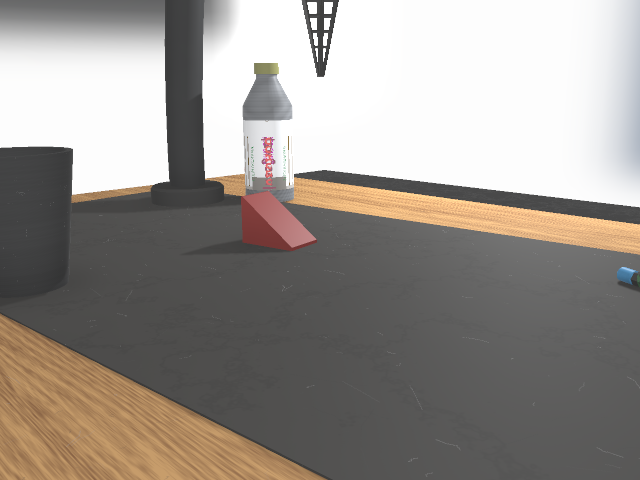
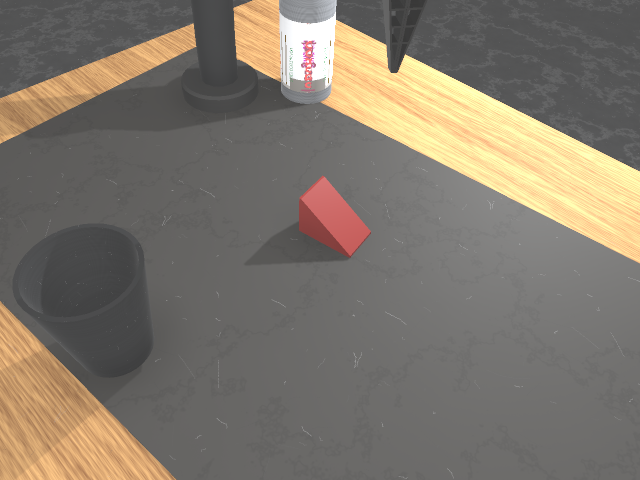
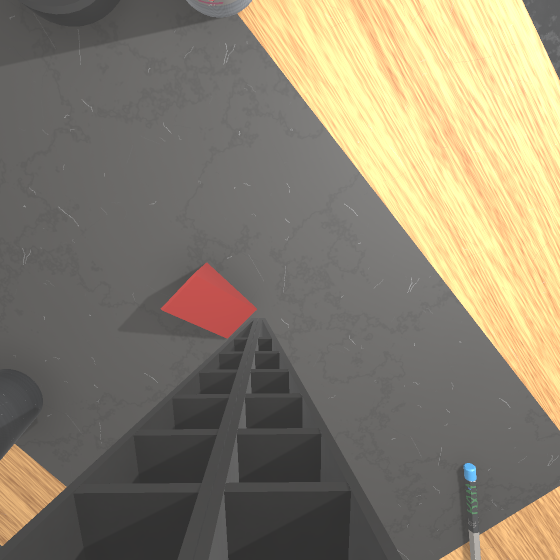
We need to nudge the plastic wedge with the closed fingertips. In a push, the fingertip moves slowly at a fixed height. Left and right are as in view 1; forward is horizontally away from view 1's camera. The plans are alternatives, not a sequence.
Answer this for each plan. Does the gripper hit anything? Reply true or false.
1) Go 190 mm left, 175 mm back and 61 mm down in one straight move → true
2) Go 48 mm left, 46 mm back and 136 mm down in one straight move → true
